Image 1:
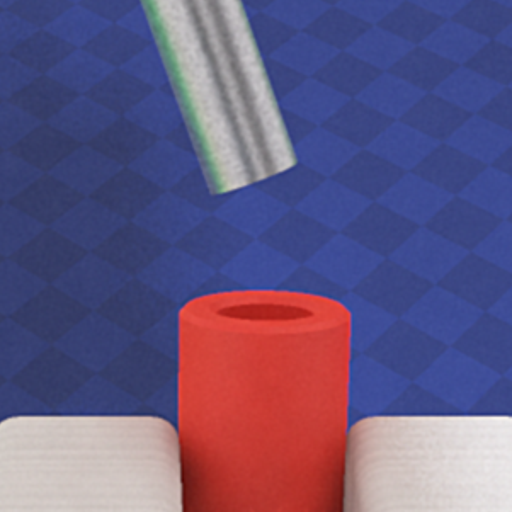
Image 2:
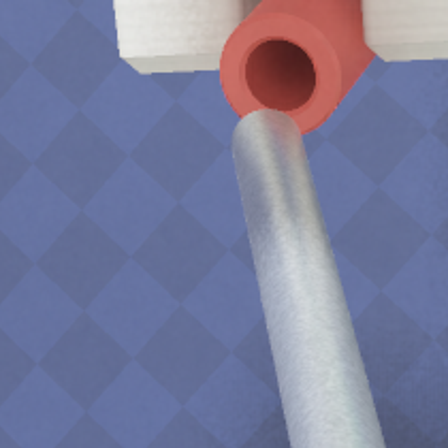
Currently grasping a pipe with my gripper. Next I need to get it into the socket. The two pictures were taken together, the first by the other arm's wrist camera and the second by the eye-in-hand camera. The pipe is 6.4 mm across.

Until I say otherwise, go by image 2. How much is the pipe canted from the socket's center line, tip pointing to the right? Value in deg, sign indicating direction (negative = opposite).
-21

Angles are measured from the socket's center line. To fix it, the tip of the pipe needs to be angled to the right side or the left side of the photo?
It needs to be angled to the right side.

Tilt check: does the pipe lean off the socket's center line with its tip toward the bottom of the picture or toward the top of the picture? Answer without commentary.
Up

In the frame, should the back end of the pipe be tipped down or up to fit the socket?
up

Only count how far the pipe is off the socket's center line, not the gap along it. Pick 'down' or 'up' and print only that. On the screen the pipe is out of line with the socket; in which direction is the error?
down
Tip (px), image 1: (254, 178)
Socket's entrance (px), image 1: (264, 308)
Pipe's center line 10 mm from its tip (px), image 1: (204, 38)
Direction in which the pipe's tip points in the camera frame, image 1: [0.35, 0.91, 0.21]
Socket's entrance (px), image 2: (279, 77)
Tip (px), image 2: (266, 143)
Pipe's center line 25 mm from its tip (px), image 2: (294, 262)
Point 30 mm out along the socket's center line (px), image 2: (179, 194)
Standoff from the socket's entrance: 8.4 mm
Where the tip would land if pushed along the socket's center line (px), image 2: (291, 112)
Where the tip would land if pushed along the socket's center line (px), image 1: (251, 297)

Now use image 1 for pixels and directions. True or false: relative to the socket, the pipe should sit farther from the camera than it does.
False

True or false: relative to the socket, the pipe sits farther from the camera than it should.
True
